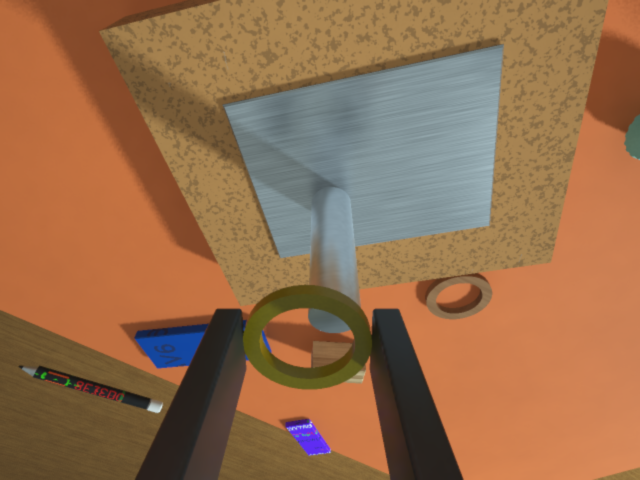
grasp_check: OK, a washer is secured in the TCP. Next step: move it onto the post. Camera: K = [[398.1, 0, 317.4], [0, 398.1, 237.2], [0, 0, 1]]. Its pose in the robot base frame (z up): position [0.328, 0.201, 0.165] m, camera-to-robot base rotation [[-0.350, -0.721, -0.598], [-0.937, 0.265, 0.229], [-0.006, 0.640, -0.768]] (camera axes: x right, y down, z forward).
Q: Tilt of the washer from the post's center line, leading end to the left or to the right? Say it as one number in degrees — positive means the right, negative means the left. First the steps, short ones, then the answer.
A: Leading end at (308, 334)
10 mm back along its center line: (306, 360)
If it were straight, that would be at (307, 364)
The difference has a component of 0.5 px to the left
At about 3.66 px/mm, that's 0.5 / 3.66 = 0.1 mm
Its rear end leans asin(0.1 / 10) = 1° that way, so its leading end points to the right
=> 1
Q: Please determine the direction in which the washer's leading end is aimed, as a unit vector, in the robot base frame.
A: [-0.17, 0.05, -0.98]
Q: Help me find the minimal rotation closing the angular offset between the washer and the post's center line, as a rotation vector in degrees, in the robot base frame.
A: [-3, -10, 0]
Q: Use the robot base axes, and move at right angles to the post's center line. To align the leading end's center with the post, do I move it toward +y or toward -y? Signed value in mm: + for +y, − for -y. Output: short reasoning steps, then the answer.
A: Move to the right ≈ 8.1 mm, along [-0.34, -0.94, 0.00]
Move further from the camera ≈ 0.9 mm, along [-0.94, 0.34, 0.00]
y: 8.1 × -0.94 + 0.9 × 0.34 = -7.3 mm
=> -7.3
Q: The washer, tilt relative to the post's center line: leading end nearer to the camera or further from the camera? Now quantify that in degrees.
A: further, 10°
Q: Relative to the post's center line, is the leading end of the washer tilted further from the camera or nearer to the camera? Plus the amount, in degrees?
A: further, 10°
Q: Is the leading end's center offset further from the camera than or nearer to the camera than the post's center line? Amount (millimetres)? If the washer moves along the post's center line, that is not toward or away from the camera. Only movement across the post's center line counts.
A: nearer, 0.9 mm
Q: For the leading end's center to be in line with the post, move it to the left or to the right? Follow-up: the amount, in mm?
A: right, 8.1 mm
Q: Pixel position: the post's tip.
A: (334, 316)
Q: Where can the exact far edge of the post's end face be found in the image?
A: (334, 333)
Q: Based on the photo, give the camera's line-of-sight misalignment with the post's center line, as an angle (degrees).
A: 51°
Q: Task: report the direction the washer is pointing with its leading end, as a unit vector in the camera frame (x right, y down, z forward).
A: [0.02, -0.49, 0.87]
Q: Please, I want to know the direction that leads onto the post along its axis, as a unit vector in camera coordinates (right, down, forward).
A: [0.01, -0.64, 0.77]
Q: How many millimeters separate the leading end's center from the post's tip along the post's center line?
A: 7.4 mm
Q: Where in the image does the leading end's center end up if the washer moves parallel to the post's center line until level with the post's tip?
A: (308, 314)
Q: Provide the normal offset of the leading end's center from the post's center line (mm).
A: 8.2 mm
